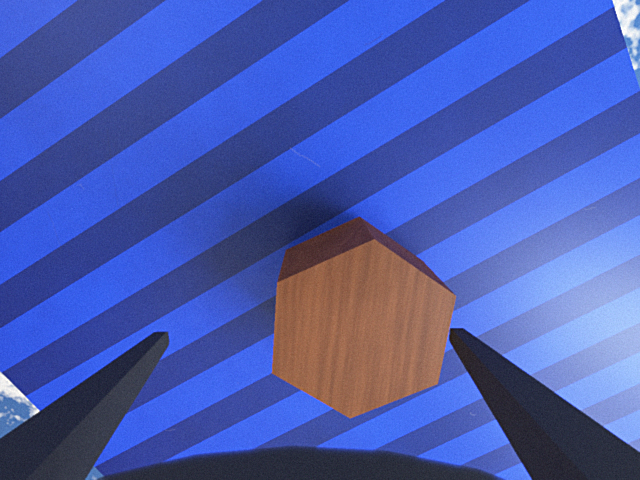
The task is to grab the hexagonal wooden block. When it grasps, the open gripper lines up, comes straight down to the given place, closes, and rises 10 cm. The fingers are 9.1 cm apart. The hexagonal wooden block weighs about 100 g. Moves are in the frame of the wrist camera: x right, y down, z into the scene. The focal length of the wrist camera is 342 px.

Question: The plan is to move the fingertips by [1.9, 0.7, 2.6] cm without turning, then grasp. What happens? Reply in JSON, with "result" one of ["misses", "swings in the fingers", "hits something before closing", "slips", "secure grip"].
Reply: {"result": "secure grip"}

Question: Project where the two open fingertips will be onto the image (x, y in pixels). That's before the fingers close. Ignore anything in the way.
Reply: [244, 336] and [471, 333]

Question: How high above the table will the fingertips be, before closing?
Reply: 3.8 cm

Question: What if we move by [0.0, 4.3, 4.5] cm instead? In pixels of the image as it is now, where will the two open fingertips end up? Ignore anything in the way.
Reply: [212, 403] and [411, 400]

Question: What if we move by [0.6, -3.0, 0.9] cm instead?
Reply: [197, 242] and [456, 240]

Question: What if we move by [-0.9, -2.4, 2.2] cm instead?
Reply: [170, 259] and [404, 257]
